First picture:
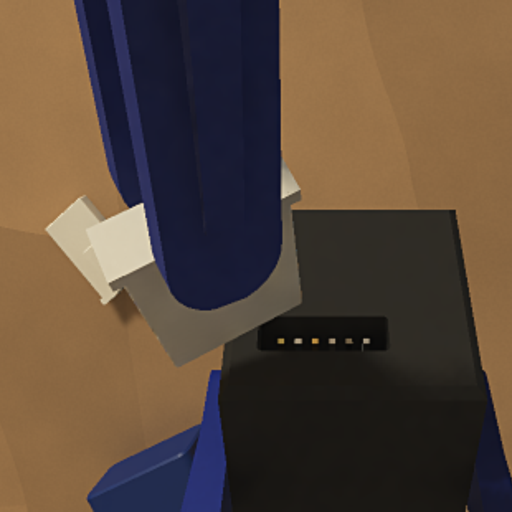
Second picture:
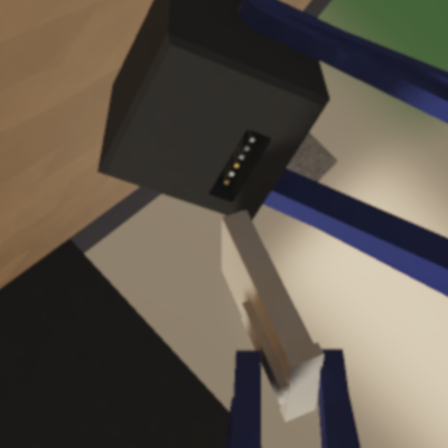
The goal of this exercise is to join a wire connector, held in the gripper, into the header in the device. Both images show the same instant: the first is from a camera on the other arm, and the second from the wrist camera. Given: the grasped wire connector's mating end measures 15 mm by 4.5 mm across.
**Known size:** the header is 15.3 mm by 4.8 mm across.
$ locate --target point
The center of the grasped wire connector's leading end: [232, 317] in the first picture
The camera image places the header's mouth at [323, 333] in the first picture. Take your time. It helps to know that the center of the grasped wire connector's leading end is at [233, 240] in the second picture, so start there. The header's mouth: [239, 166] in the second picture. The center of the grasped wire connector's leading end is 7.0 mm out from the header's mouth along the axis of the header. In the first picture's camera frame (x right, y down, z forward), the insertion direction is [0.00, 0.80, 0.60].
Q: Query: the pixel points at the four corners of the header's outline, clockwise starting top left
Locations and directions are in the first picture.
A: [259, 316], [388, 316], [390, 350], [256, 350]
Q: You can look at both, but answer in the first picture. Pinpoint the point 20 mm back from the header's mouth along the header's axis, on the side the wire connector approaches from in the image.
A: [323, 210]
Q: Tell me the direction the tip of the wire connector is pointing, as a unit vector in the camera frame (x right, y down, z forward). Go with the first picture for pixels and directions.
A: [0.01, 0.53, 0.85]
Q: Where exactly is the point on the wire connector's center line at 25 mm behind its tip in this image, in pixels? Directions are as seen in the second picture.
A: [294, 368]
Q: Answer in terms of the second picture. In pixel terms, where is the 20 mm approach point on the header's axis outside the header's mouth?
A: [246, 248]
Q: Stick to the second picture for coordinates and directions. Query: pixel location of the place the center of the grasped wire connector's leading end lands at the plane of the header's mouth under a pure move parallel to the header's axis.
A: [231, 213]
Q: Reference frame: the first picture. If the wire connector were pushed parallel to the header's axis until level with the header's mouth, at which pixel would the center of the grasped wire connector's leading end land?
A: [236, 357]
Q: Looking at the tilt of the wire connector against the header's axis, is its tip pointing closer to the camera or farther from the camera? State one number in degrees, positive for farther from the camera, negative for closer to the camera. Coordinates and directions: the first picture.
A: 21
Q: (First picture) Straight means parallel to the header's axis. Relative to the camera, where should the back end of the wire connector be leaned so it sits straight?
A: Away from the camera
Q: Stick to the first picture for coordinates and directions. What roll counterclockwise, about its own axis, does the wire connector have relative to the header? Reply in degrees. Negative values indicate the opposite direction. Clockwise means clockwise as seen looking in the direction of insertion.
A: 28
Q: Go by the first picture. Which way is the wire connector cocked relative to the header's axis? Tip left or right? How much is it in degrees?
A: right, 3 degrees
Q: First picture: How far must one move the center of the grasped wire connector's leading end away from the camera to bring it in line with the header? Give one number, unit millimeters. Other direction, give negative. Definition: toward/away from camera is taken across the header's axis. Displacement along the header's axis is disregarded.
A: 2.4
